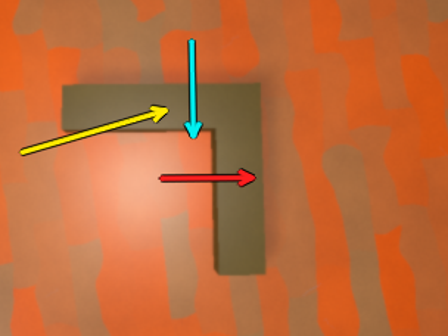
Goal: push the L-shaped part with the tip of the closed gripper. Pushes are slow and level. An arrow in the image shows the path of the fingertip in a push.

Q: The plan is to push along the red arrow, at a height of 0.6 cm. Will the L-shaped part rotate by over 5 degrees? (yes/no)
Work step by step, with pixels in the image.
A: The push goes from [161, 178] to [252, 177].
In the image, it goes mostly right.
The center of mass is at [192, 146].
The push's line passes below the center of mass.
Pushing right, below the center of mass, turns it counterclockwise.
Answer: yes
